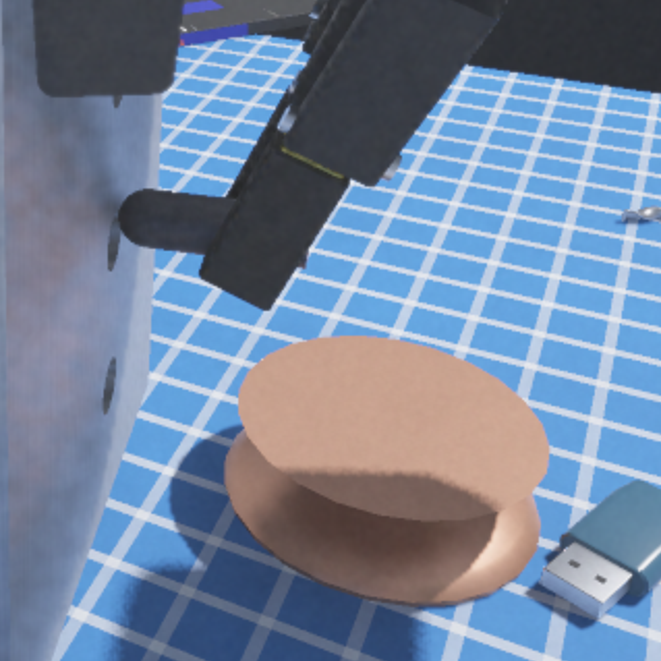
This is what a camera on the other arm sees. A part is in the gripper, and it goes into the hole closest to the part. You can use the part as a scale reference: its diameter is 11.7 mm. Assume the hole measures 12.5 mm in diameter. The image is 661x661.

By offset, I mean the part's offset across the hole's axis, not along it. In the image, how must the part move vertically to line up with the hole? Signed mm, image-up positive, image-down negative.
-5.3 mm

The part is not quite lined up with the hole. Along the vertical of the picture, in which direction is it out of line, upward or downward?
Upward

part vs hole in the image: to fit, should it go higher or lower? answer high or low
low
